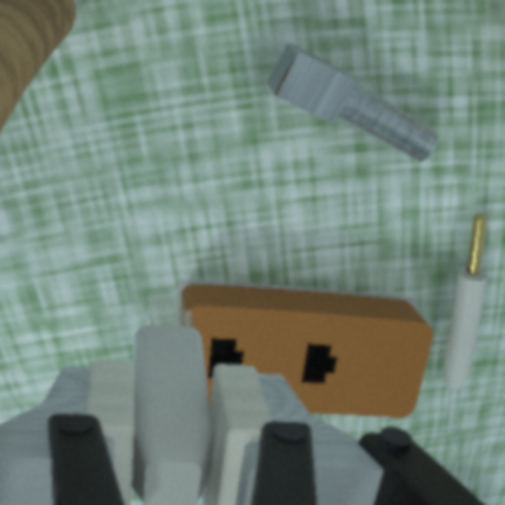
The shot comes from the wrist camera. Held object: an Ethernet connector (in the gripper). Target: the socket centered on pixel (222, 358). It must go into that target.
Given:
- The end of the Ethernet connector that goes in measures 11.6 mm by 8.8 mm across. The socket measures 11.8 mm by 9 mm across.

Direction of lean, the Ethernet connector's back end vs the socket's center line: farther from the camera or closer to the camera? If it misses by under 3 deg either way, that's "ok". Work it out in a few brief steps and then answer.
If it were straight, the Ethernet connector would be seen about 23° from end-on
It's seen about 31° from end-on
Its back end leans 31 - 23 = 8° farther from the camera, so its tip points closer to the camera
Answer: farther

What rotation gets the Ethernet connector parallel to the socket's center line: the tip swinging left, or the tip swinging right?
left

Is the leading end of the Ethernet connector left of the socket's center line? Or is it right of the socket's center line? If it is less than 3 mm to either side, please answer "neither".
left

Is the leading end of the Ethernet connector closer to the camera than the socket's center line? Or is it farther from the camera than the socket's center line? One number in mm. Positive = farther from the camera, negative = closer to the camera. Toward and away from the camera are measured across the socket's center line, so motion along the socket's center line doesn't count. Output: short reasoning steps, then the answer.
Tip at (163, 319), socket at (222, 358)
Gap along the axis ≈ 30.0 mm
Pushed straight in, it lands at (159, 272)
Its miss has a component of 96.4 px closer to the camera
Scale that way ≈ 3.62 px/mm
Offset = 96.4 / 3.62 = 26.6 mm
Answer: -26.6

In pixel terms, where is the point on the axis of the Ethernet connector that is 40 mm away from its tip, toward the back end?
(170, 448)

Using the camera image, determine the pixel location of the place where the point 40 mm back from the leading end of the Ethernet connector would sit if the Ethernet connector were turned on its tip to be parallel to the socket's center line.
(172, 419)

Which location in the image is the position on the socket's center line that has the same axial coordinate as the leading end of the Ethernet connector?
(236, 417)
